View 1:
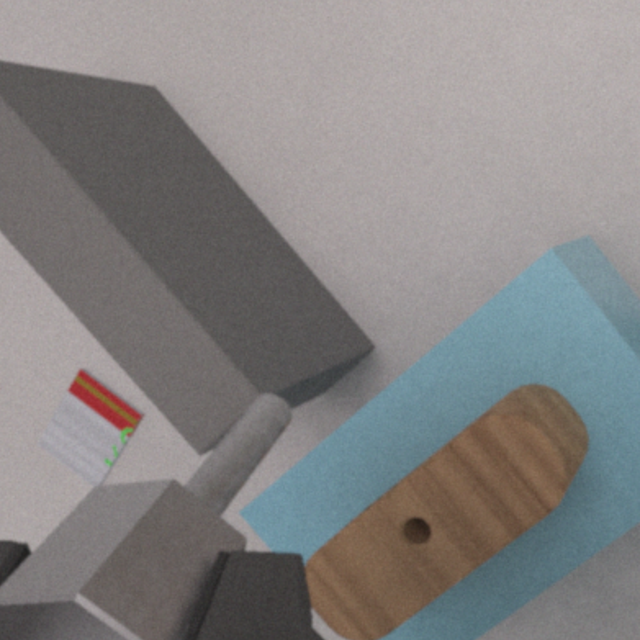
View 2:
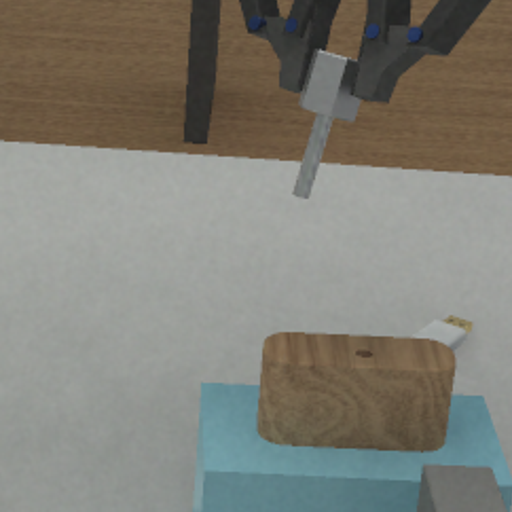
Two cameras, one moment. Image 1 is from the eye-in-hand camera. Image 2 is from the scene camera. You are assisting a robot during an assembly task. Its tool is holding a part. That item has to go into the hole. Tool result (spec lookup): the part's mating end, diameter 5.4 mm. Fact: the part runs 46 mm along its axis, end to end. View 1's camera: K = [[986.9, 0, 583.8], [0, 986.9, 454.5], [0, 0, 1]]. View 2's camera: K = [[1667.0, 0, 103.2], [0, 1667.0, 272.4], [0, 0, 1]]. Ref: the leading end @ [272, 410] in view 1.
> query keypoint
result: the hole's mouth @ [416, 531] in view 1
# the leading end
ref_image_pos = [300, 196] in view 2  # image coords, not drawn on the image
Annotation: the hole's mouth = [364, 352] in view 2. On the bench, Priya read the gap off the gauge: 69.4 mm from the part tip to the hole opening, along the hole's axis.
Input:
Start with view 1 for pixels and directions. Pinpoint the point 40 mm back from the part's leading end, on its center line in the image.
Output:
[107, 623]
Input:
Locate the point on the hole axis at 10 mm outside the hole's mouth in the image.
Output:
[401, 548]
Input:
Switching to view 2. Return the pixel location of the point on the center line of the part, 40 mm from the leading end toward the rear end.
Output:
[337, 74]
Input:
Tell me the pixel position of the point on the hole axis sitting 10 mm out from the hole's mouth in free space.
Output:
[367, 327]
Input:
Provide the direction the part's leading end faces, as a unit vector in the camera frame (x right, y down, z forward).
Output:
[-0.27, 0.95, 0.18]
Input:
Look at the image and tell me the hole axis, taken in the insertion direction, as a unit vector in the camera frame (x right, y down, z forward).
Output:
[-0.03, 0.91, 0.42]
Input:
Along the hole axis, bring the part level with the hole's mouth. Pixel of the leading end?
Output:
[282, 389]
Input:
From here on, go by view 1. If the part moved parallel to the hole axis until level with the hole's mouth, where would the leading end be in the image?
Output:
[429, 334]
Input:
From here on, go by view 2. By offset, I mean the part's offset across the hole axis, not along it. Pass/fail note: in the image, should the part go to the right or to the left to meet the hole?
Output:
To the right
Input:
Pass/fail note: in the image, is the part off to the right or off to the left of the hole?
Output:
Off to the left
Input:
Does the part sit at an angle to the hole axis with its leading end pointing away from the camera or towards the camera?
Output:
towards
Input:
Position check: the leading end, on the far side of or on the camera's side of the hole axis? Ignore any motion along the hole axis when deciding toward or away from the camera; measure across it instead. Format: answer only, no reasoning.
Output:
camera's side
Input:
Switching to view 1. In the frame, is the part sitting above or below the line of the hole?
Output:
Above
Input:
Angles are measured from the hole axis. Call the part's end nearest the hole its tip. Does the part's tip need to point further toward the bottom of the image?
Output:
Yes
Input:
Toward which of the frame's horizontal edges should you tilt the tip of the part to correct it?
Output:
Toward the bottom edge
